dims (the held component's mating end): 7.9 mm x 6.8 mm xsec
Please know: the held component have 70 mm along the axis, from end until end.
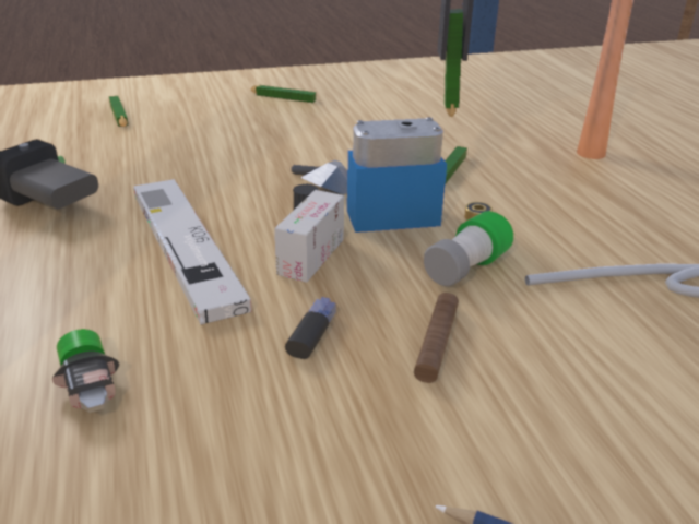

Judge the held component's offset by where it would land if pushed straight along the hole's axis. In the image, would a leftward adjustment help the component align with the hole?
Yes
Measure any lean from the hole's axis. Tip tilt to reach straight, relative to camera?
3° toward the camera.
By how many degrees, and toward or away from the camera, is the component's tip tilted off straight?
3 degrees, away from the camera.
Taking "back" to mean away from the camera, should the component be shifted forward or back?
forward
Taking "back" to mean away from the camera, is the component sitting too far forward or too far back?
too far back
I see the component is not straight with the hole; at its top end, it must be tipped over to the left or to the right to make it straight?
It must be tipped to the right.
